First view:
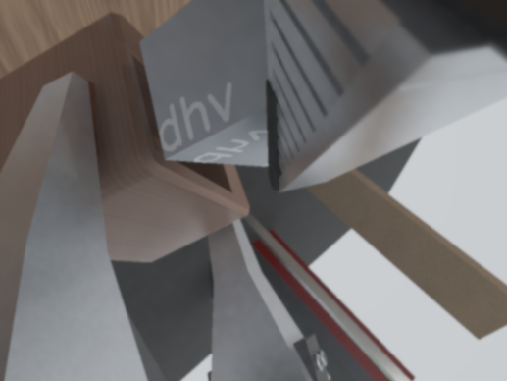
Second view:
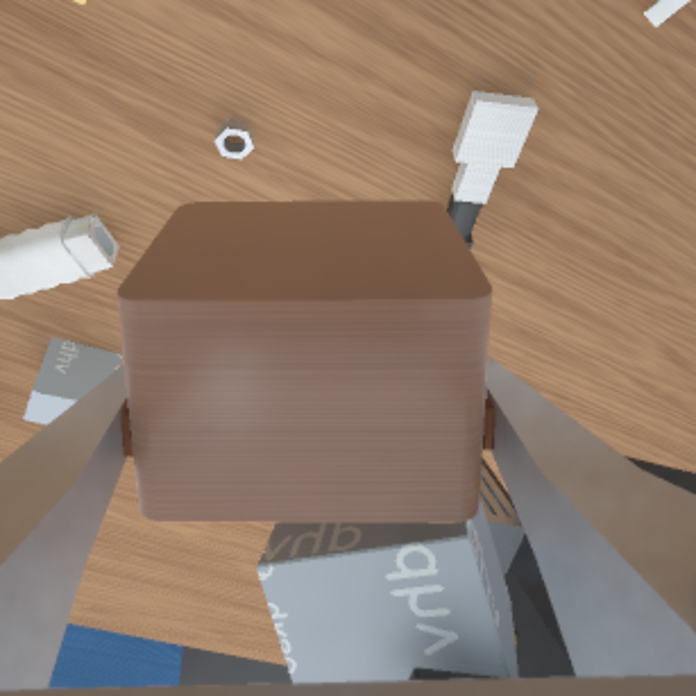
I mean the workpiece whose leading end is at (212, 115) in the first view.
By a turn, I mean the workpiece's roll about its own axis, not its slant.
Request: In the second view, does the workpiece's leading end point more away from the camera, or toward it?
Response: toward
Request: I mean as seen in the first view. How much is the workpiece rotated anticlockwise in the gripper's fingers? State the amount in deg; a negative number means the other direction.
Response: 22
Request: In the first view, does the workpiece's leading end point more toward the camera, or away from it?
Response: away
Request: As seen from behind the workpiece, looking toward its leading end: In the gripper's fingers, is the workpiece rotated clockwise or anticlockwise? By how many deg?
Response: 22° anticlockwise
